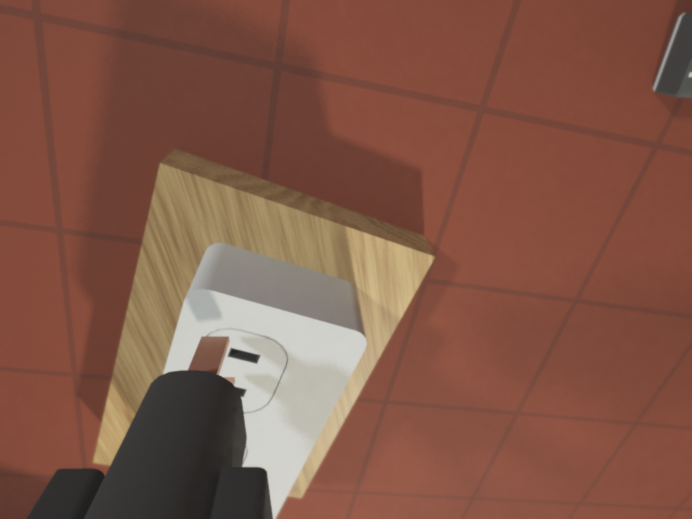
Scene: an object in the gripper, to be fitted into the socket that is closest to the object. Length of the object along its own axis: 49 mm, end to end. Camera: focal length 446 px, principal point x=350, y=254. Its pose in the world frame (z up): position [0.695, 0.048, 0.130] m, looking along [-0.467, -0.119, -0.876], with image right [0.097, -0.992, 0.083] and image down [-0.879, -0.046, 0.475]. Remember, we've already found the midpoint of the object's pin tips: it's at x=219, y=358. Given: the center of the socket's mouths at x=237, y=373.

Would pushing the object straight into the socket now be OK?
Not yet. Swing the object's tail end 3 degrees right, pivoting on its leading end. Turn it 21 degrees clockwise, as seen from its tail end. Shift the object 5.1 mm right and 10.9 mm away from the camera. Then push it straight in.
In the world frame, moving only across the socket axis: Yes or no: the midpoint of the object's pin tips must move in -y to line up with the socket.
Yes
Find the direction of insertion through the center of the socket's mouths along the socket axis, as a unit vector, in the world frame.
[0.00, 0.00, -1.00]
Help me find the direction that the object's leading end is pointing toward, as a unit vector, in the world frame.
[0.02, -0.05, -1.00]
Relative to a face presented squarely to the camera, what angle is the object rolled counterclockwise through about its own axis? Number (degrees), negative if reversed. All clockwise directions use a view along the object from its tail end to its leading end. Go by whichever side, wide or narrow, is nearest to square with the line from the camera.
20
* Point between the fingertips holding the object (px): x=171, y=498
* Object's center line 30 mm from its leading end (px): x=181, y=473
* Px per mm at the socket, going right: 3.8
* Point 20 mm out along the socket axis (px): x=225, y=435
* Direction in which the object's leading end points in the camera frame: [-0.03, -0.49, 0.87]
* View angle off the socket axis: 44 degrees
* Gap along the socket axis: 7.5 mm
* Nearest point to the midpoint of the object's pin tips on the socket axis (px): x=233, y=394
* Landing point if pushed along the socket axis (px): x=224, y=338
